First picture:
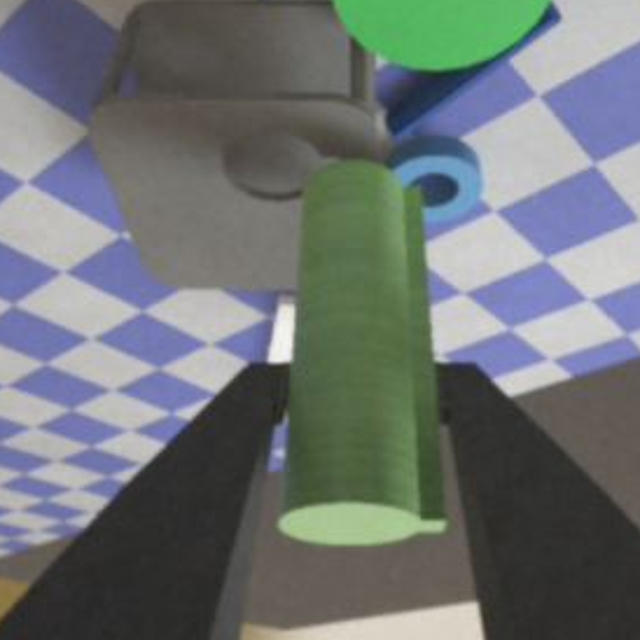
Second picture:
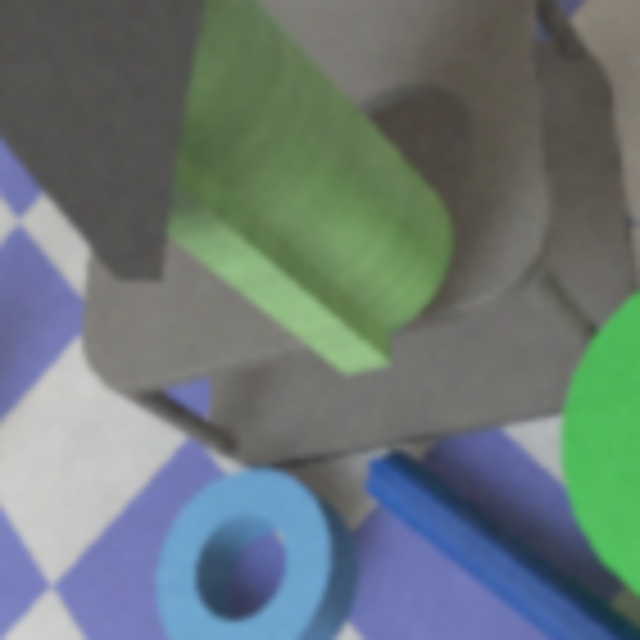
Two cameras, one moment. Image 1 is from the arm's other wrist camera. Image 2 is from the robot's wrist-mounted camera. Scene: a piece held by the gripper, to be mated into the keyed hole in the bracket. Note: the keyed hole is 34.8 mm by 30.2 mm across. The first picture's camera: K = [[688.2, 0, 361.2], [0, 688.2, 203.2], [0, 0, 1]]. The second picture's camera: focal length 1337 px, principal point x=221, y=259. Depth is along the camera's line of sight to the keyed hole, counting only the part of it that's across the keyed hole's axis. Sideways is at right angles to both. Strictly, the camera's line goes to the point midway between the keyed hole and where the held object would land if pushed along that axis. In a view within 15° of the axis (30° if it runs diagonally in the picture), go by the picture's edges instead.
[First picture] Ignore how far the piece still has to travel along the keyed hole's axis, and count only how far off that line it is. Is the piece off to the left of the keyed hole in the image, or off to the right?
It's off to the right.
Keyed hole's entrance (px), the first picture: x=273, y=168
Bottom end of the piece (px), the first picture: x=353, y=194
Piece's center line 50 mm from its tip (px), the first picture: x=351, y=353
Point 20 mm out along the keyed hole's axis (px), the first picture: x=267, y=221
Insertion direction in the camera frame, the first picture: [0.00, -0.76, 0.64]
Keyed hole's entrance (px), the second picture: x=392, y=160
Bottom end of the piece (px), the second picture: x=365, y=257
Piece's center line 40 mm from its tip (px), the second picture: x=228, y=128
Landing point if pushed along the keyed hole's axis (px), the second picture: x=394, y=283
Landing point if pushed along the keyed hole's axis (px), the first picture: x=353, y=169
